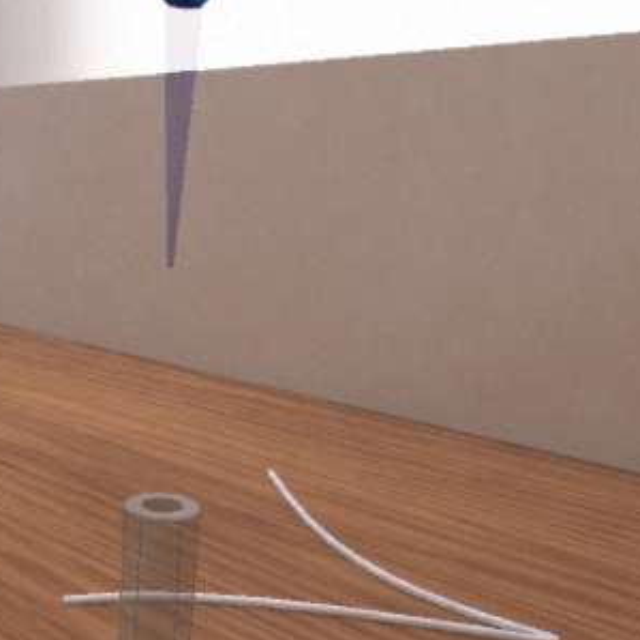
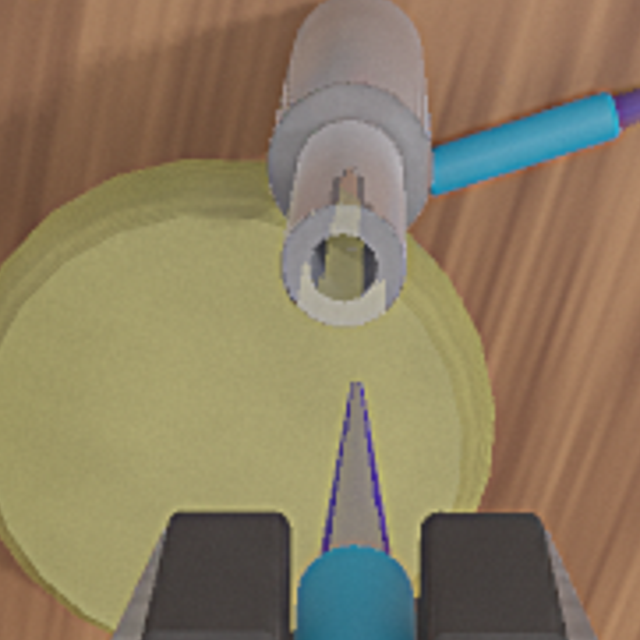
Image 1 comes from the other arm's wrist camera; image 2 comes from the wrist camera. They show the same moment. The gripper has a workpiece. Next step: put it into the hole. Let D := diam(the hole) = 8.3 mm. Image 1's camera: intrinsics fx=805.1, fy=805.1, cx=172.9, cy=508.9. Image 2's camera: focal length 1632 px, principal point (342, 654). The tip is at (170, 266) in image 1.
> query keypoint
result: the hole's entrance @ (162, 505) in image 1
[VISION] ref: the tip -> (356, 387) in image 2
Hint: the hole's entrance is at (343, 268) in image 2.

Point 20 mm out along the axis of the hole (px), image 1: (168, 404)
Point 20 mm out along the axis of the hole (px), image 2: (339, 325)
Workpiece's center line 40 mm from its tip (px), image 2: (355, 583)
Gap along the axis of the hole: 44.5 mm
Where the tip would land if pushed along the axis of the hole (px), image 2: (362, 246)
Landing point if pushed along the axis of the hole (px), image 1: (156, 499)
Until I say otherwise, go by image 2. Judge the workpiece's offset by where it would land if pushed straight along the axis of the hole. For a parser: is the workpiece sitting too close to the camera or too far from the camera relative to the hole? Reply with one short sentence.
It is too close to the camera.
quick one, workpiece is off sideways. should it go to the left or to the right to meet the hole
to the left
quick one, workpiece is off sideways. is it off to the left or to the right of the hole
to the right
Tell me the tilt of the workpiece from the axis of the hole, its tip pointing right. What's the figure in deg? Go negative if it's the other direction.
-1
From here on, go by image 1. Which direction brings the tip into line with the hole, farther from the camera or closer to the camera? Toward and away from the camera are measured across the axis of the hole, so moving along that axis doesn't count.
Closer
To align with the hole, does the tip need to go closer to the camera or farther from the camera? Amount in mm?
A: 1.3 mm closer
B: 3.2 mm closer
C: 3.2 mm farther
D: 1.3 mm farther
B
